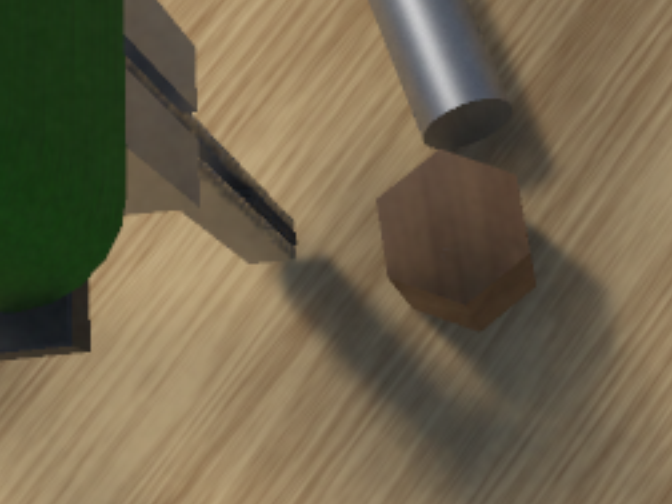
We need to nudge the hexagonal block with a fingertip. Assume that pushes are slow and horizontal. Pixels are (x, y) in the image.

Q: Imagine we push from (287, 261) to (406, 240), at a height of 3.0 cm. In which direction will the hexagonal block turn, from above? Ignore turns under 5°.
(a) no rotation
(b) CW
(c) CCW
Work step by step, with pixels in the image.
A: In the image, it goes mostly right.
The center of mass is at (461, 245). Projected to the push's height, it's at (455, 231).
The push's line passes through the center of mass.
Pushing right, through the center of mass, slides it with almost no turn.
Answer: a
